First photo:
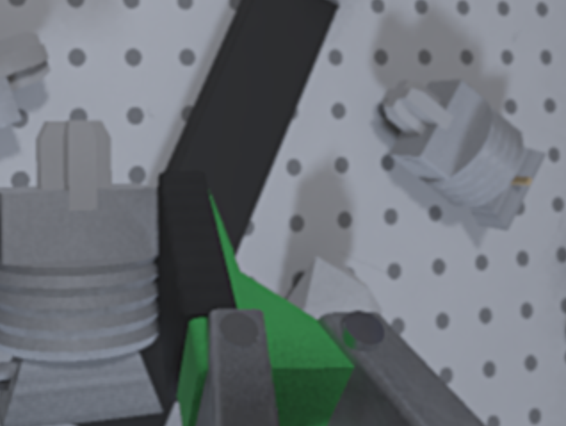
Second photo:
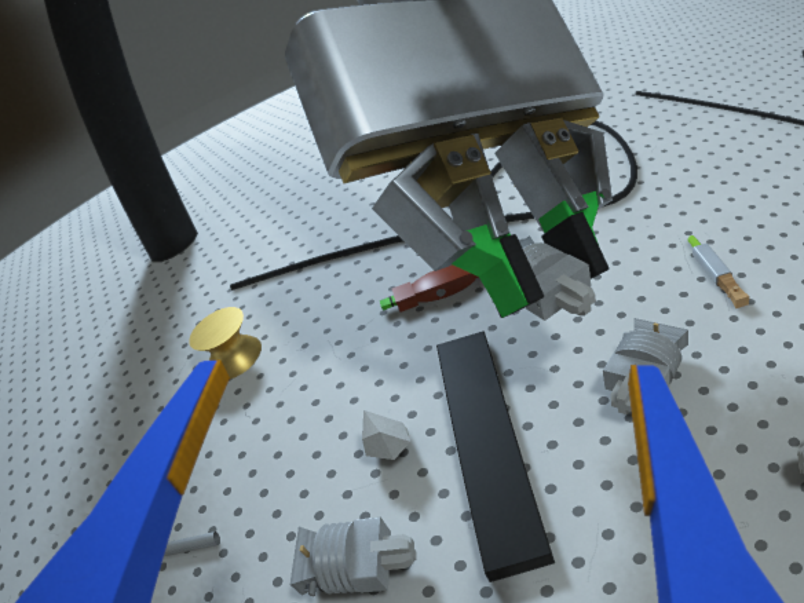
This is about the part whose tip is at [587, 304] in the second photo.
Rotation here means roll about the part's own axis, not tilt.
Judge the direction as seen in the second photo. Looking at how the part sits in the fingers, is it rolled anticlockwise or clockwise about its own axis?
anticlockwise
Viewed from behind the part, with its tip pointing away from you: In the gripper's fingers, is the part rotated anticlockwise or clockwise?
clockwise
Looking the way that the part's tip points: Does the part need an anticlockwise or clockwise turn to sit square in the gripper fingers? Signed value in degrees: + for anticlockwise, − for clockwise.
14
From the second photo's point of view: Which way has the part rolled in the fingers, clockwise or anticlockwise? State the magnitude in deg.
14° anticlockwise
